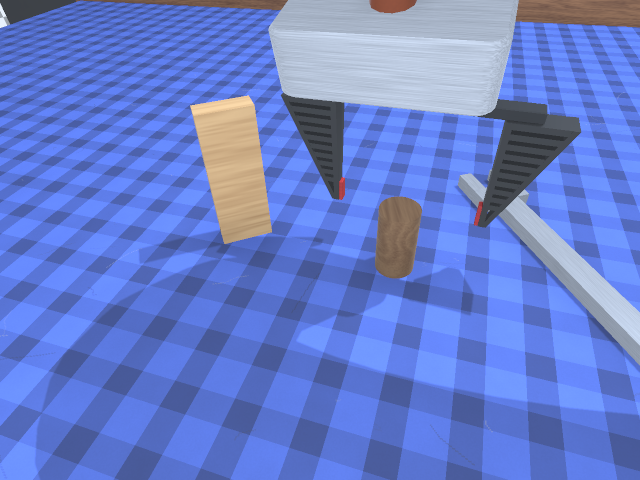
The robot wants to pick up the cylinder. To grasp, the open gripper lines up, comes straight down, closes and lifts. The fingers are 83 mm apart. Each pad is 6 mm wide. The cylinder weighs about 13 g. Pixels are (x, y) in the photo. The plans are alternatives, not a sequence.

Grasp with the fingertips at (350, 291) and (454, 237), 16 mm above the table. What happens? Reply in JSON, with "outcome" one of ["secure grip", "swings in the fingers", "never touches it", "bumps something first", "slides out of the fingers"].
{"outcome": "slides out of the fingers"}

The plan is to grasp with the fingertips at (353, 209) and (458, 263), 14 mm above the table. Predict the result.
A finger catches its edge, and pushes it aside.

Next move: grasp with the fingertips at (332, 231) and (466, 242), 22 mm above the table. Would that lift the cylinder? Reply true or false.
true

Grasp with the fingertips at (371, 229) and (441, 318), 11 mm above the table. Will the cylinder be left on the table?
No.

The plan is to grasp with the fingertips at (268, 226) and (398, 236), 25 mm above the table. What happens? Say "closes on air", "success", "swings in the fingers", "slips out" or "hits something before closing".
hits something before closing

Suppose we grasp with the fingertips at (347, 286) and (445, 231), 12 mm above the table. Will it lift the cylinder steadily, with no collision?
Yes.

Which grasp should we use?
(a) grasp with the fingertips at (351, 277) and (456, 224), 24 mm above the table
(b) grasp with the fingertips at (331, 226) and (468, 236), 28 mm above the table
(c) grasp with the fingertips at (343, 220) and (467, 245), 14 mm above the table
(b)

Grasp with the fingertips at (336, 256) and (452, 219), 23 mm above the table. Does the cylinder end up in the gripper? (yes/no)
yes

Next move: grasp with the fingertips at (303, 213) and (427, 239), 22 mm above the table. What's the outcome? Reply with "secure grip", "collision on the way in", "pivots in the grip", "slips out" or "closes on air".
collision on the way in

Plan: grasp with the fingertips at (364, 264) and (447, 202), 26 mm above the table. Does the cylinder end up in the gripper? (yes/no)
yes
